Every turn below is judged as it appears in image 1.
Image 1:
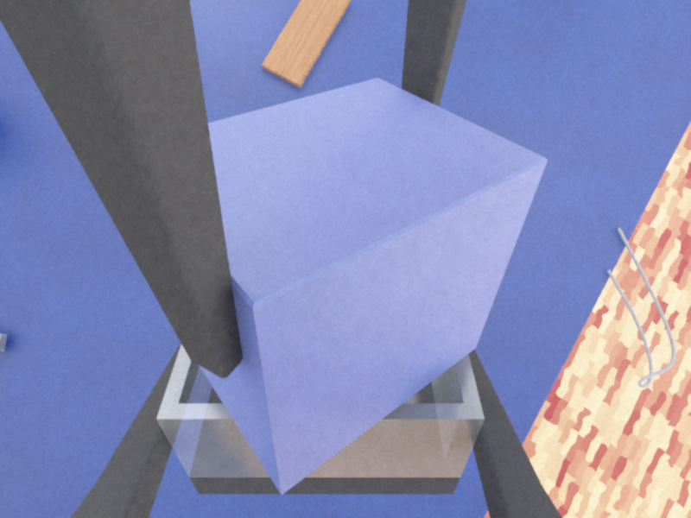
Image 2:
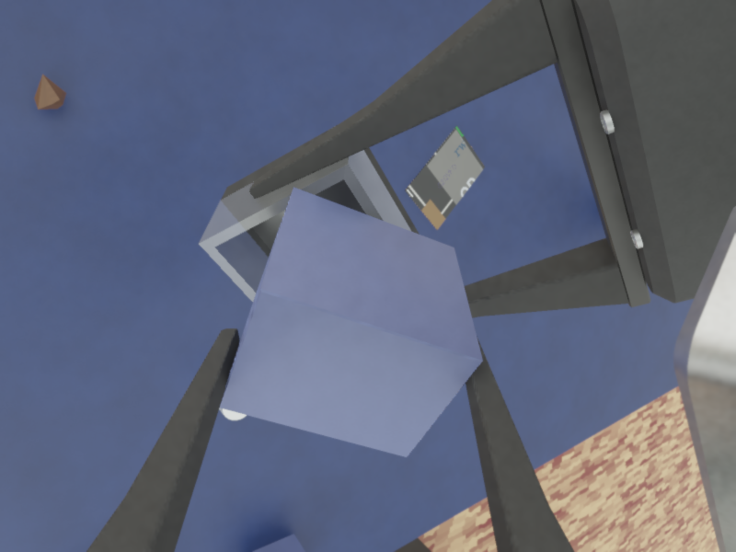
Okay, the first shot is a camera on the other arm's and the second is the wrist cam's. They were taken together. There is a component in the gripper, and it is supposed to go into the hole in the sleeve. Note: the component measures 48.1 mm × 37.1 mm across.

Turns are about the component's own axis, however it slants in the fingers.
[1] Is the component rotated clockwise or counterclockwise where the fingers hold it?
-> clockwise

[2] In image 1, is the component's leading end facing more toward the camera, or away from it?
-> away
